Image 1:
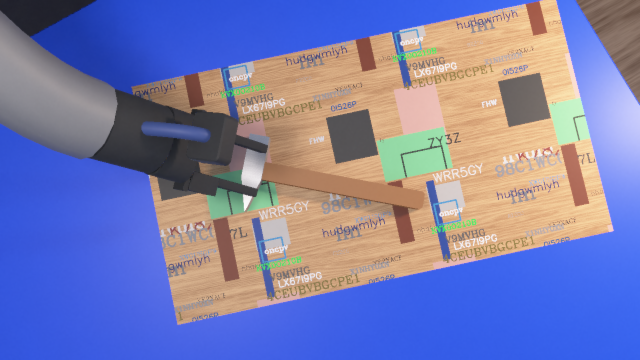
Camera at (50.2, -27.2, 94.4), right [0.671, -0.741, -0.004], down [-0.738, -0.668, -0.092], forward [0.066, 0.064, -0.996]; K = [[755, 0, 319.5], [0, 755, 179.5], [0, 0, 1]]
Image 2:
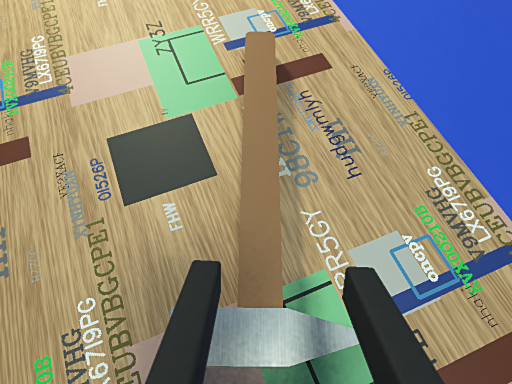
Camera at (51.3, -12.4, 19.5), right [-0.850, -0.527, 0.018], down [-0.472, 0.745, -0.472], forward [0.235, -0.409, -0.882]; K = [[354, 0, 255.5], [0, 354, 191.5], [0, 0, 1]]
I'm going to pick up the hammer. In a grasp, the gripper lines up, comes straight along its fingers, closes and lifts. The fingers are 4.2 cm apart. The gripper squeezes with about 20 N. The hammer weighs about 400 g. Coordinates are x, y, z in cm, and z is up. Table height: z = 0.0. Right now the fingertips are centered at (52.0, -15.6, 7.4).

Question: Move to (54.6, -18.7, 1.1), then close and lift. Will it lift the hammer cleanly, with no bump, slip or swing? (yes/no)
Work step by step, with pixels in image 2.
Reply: Open fingertips: (221, 235) and (297, 238)
Their height above the table: 1.1 cm
Way in: clear.
The fingers overlap it by 1.7 cm from their tips.
Width at the pads: 2.2 cm
Once gripped, the pads press on it head-on.
Weight: about 400 g
Center of mass: (254, 309)
The pads can hold that.
Answer: yes

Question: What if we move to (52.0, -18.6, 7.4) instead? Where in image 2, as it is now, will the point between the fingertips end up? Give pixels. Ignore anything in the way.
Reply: (321, 213)

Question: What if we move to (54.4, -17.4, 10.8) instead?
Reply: (252, 156)
